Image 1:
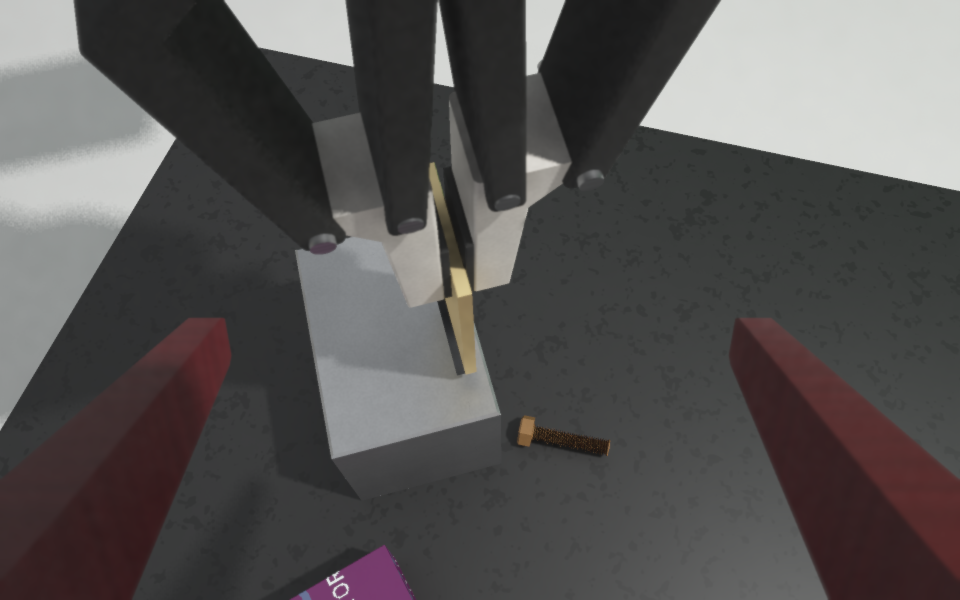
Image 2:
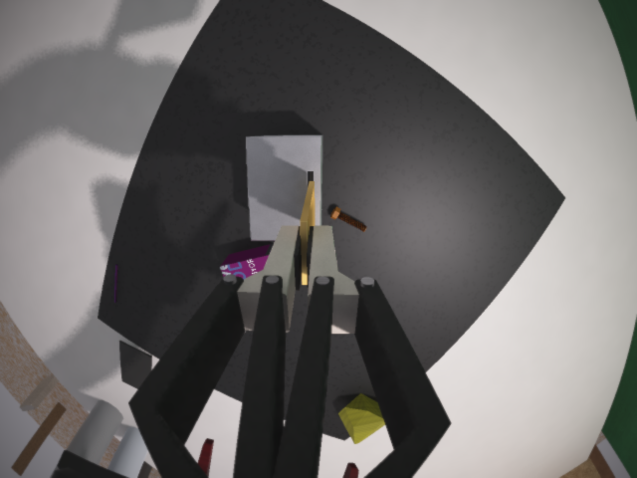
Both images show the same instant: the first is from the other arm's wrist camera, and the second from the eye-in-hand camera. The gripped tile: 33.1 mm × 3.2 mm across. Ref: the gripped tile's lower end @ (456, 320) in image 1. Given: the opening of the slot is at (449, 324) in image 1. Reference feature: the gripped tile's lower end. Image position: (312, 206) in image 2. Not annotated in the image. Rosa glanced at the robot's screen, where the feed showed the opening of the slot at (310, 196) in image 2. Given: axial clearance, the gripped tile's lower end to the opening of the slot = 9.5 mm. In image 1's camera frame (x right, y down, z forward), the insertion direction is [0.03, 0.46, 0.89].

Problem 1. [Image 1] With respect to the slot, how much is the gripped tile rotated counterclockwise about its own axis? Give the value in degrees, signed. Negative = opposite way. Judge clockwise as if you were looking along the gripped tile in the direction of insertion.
0
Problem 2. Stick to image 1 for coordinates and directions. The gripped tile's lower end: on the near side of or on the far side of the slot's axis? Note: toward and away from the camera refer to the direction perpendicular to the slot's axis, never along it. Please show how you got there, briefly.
Image 1: tip at (456, 320), slot at (449, 324)
Image 2: tip at (312, 206), slot at (310, 196)
Let g be the gap along the axis, d the offset away from image 1's camera, and s the offset to the right in image 1
s ≈ 2.2 mm
In image 1 it looks 0.8 mm out along the axis: 0.44 g + 0.9 d - 0.01 s = 0.8
In image 2 it looks 5.4 mm out along the axis: 0.22 g - 0.97 d - 0.11 s = 5.4
Solving: g = 9.4 mm, d = -3.7 mm
So: Near side
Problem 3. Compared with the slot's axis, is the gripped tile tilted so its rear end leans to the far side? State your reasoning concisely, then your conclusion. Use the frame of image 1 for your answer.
Tip at (456, 320)
50 mm back along its center line: (448, 250)
If it were straight, that would be at (444, 227)
The difference has a component of 21.6 px to the near side
At about 3.62 px/mm, that's 21.6 / 3.62 = 6.0 mm
Its rear end leans asin(6.0 / 50) = 7° that way, so its tip points to the far side
So: No
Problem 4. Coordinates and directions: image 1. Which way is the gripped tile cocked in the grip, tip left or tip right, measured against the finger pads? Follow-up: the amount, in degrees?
1° right
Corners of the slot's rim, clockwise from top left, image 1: (431, 279), (443, 276), (469, 372), (456, 375)
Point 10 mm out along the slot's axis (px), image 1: (447, 309)
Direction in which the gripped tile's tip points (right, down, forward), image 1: [0.01, 0.35, 0.93]
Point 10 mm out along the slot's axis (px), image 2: (309, 200)
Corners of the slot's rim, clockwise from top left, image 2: (307, 171), (313, 171), (313, 221), (307, 221)
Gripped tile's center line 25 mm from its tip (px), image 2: (309, 221)
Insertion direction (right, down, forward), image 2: [0.02, -0.34, 0.94]
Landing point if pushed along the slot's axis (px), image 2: (312, 202)
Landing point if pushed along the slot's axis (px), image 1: (458, 334)
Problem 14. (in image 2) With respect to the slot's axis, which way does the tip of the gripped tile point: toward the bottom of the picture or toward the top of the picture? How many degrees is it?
7° up
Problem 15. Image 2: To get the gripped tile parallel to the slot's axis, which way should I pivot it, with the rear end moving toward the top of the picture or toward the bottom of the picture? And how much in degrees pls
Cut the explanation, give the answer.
7° up
